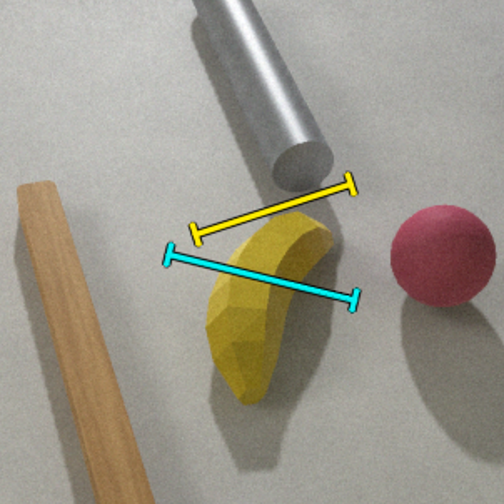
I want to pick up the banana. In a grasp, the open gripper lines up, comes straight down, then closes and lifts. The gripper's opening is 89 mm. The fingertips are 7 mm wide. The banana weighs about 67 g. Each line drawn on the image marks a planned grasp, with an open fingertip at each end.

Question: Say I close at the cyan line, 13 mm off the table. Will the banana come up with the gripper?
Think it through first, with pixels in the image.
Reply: Open fingertips: (168, 254) and (354, 300)
Way in: clear.
The fingers overlap it by 18 mm from their tips.
Width at the pads: 35 mm
Once gripped, the pads press on it about 10° from head-on.
Weight: about 67 g
Center of mass: (263, 288), 8 mm horizontally from the middle of where it's gripped
The pads can hold that.
Answer: Yes.
